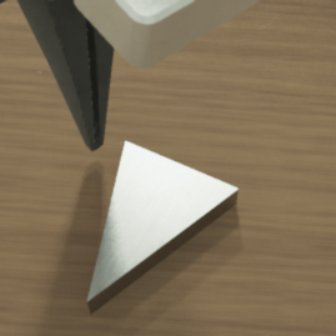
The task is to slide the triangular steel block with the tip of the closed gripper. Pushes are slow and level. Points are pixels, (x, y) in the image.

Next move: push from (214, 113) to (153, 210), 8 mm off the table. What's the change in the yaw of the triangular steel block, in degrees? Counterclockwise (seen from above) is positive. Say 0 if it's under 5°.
0
